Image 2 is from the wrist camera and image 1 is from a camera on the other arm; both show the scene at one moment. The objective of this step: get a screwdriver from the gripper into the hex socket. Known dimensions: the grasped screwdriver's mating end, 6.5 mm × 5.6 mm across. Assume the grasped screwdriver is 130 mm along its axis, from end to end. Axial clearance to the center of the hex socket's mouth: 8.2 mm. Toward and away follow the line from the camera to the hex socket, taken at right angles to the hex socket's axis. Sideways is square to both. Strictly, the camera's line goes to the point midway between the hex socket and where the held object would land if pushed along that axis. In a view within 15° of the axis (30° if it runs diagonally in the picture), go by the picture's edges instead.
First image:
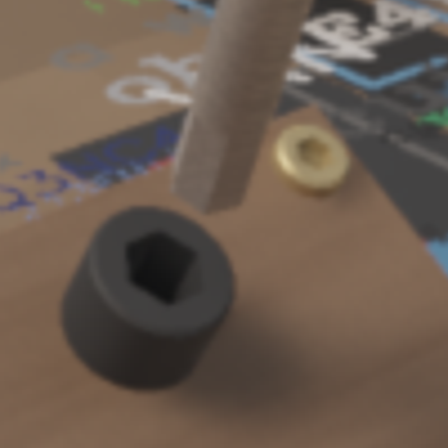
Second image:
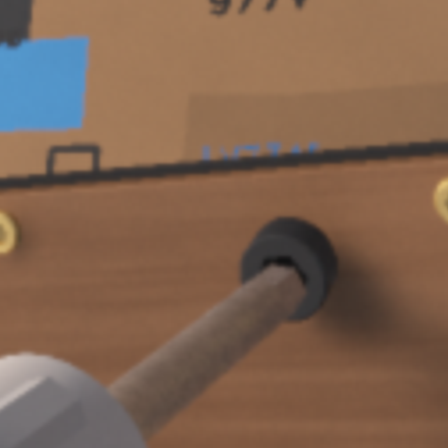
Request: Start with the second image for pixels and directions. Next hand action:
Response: Swing the screwdriver's back end 7° right, pivoting on its leading end. Turn it 12° counterclockwise, as seen from its back end. Shift the screwdriver 1 mm left and 3 mm farther from the camera. Then slide it straight in.
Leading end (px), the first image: (206, 186)
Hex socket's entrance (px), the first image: (163, 267)
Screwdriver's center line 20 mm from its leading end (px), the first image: (258, 19)
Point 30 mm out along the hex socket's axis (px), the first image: (288, 41)
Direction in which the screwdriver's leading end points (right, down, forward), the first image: [-0.11, 0.73, 0.67]
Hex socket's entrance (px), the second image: (282, 279)
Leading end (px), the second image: (283, 287)
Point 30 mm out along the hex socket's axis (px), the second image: (233, 360)
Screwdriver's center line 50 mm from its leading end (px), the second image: (147, 398)
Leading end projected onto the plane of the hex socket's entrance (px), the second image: (295, 267)
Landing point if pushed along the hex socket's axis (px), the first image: (174, 243)
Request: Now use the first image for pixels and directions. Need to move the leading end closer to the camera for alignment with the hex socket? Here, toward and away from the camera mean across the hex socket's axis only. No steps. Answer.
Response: Yes
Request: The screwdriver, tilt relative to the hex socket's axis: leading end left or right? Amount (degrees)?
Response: Right, 7°
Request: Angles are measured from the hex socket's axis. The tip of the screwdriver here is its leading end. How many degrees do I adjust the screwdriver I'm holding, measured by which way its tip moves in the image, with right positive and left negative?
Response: -7°
